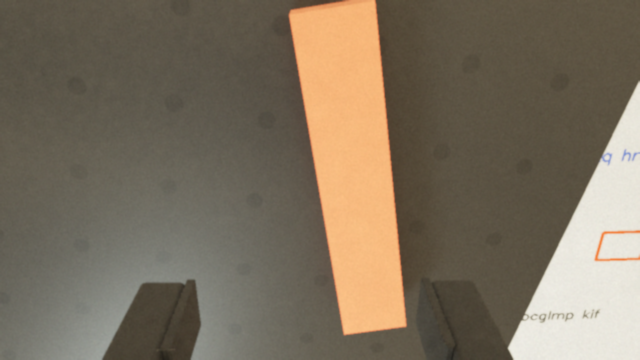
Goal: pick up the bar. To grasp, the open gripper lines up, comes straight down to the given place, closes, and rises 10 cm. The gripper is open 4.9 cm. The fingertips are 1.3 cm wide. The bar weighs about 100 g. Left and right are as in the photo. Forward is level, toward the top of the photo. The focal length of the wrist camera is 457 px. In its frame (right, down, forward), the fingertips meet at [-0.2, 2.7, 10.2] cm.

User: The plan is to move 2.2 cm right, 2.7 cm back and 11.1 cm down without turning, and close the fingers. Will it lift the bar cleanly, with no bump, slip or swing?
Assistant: Yes

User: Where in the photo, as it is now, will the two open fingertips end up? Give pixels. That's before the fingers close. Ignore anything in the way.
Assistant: [304, 189] and [408, 189]

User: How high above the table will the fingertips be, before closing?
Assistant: 1.6 cm

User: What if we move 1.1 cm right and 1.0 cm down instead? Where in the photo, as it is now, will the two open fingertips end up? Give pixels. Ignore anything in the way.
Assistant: [251, 273] and [452, 272]

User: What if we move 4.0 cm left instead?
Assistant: [16, 304] and [239, 302]

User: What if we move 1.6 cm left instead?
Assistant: [125, 302] and [346, 301]

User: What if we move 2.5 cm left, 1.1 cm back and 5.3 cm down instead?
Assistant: [161, 223] and [307, 223]
